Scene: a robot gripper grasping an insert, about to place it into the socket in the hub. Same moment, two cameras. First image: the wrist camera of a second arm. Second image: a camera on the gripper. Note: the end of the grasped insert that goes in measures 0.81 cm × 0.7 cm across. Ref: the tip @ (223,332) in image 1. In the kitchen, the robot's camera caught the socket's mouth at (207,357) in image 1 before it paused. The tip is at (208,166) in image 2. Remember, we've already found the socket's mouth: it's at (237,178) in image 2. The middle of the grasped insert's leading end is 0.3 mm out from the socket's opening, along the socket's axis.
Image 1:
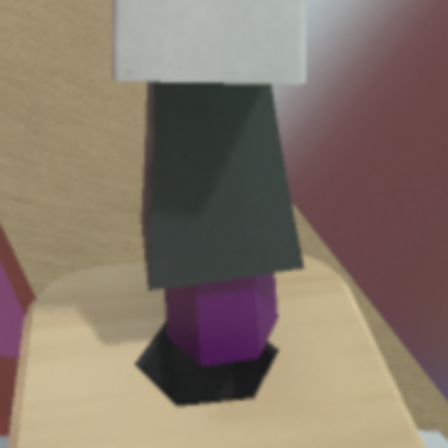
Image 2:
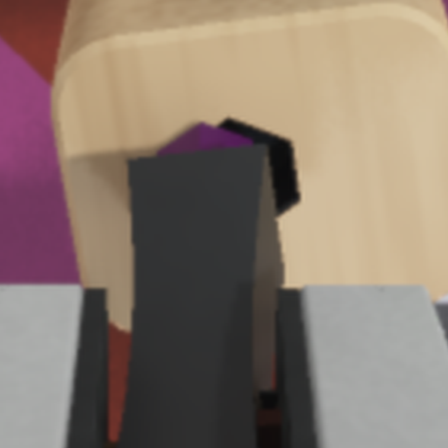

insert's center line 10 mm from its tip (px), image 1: (213,183)
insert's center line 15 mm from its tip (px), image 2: (203,304)
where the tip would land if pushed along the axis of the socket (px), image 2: (208,164)
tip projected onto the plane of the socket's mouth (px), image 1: (223,336)

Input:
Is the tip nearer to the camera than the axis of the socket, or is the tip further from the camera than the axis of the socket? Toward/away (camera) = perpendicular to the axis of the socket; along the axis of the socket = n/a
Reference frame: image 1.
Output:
further

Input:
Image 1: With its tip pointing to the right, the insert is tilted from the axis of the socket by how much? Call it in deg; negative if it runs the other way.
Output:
3

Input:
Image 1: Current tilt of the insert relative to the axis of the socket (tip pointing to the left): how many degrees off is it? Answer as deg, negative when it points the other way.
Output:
-3

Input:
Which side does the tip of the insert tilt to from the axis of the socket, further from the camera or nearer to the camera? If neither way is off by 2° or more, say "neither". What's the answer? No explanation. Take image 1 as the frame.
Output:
neither

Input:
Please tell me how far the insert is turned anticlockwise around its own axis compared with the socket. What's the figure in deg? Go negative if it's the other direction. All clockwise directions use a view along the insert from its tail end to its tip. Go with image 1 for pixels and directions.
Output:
0

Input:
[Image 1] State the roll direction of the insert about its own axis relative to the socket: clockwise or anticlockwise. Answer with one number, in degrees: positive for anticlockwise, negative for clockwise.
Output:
0

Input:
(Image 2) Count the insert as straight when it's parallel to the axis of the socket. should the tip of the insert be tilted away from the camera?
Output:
yes

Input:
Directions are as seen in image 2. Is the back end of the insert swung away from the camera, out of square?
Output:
Yes
